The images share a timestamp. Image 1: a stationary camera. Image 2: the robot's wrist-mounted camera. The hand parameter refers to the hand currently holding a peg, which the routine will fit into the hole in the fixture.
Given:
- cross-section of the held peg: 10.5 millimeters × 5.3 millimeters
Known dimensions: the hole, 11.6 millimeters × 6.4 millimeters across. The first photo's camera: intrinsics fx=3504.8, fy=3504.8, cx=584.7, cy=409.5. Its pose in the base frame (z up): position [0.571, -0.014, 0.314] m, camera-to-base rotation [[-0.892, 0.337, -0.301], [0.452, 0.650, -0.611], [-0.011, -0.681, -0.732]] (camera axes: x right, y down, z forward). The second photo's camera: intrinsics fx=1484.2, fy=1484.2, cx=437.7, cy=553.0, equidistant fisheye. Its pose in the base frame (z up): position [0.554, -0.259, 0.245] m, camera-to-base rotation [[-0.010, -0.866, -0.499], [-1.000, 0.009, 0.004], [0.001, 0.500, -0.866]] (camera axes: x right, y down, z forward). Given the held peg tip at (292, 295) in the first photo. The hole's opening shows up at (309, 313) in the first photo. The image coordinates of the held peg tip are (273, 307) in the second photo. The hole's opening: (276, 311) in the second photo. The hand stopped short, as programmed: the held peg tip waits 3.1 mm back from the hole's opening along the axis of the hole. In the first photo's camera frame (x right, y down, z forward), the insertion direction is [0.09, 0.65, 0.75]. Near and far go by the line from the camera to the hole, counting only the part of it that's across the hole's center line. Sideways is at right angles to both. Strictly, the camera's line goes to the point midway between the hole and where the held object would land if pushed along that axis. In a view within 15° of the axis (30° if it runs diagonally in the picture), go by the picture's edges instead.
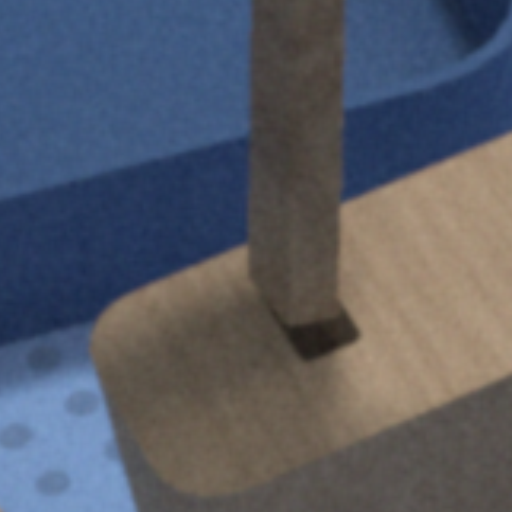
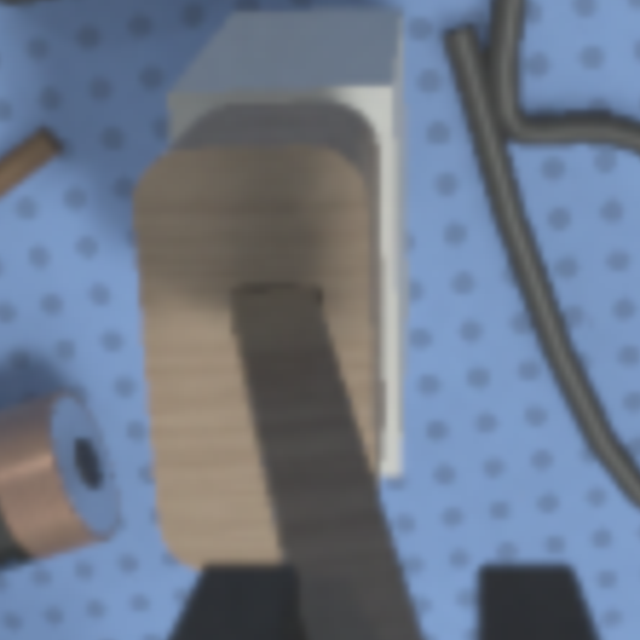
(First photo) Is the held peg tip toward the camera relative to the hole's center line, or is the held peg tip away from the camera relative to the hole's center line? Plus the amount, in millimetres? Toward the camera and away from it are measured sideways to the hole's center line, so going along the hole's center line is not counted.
Toward, 0.3 mm
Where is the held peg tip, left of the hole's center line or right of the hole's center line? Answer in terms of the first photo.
Left
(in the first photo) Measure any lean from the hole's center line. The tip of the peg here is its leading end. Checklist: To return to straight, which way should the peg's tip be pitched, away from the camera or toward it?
The tip should be pitched 16.5° away from the camera.
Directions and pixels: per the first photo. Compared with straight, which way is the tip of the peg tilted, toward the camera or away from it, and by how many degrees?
Toward the camera, 16.5°
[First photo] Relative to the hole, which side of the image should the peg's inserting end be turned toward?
Right
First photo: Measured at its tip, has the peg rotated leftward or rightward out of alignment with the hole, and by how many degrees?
Leftward, 11.6°
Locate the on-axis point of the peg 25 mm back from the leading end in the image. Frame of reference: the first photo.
(296, 57)
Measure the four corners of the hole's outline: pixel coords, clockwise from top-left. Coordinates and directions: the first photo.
(255, 287), (315, 262), (365, 338), (304, 365)
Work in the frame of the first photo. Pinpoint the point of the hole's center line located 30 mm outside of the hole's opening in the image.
(261, 88)
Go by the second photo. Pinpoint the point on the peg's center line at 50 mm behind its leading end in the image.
(343, 576)
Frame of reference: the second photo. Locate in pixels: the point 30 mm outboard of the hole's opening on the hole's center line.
(246, 389)
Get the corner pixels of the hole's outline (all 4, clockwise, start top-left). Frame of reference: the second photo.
(228, 287), (322, 284), (323, 335), (230, 337)
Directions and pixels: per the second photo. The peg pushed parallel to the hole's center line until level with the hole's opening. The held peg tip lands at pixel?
(276, 301)
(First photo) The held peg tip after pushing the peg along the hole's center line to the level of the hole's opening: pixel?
(297, 317)
